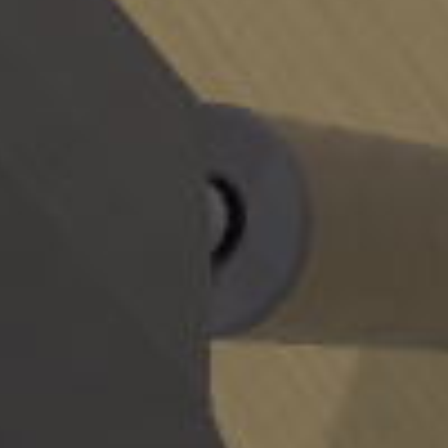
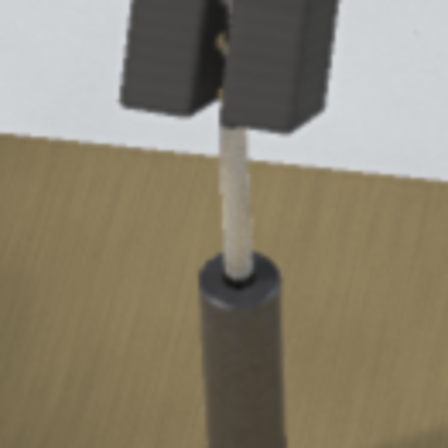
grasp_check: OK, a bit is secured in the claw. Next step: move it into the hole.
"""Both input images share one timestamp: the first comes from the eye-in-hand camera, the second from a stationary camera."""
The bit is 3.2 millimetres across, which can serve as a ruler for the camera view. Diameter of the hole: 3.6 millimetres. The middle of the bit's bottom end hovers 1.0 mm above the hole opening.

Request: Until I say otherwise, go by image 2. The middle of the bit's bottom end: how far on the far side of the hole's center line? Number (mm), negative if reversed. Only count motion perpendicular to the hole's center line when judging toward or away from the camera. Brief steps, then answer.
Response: Image 2: leading end at (238, 270), hole at (239, 277)
Image 1: leading end at (194, 218), hole at (201, 219)
Let g be the gap along the axis, d the offset away from image 2's camera, and s the offset to the right in image 2
s ≈ 0.0 mm
In image 2 it looks 0.7 mm out along the axis: 0.69 g + 0.73 d = 0.7
In image 1 it looks 0.3 mm out along the axis: 0.36 g - 0.78 d + 0.52 s = 0.3
Solving: g = 1.0 mm, d = 0.1 mm
Final answer: +0.1
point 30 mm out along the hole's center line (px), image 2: (231, 89)
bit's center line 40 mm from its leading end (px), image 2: (227, 15)
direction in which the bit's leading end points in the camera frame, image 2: [0.08, 0.72, 0.68]
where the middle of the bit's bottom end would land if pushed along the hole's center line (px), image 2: (239, 277)
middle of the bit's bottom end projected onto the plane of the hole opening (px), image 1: (202, 219)
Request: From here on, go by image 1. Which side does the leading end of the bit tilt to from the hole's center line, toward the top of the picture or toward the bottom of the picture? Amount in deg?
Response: Can't tell exactly from this view: probably between 20° up and 19° down. A closer look or another angle would help.
